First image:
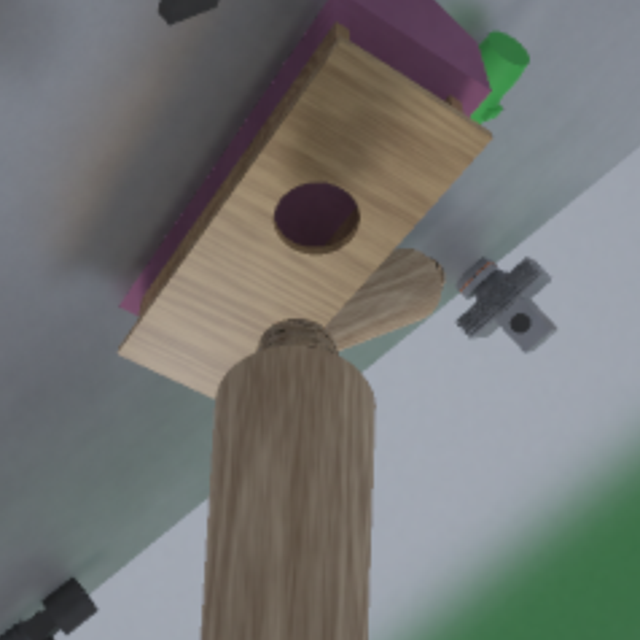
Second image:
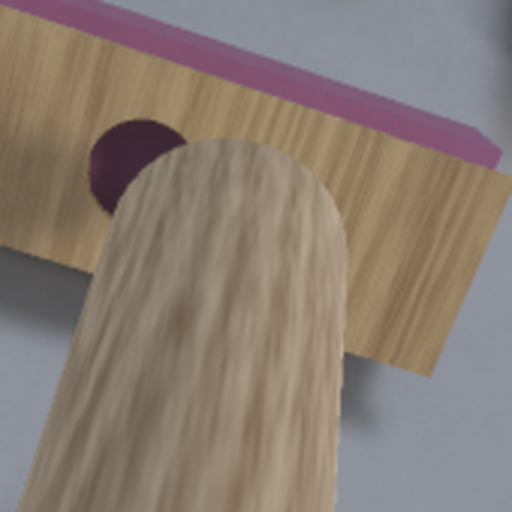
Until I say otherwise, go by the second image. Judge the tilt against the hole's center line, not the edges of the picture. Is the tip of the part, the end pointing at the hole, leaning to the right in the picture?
Yes

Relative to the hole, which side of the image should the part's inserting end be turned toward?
Left

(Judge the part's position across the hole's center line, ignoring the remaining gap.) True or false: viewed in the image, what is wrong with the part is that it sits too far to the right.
True

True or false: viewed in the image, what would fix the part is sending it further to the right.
False

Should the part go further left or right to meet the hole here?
left

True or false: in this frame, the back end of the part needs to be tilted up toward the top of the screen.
True

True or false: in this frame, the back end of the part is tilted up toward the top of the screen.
False

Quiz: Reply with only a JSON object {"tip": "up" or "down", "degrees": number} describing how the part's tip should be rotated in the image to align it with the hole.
{"tip": "down", "degrees": 2.6}
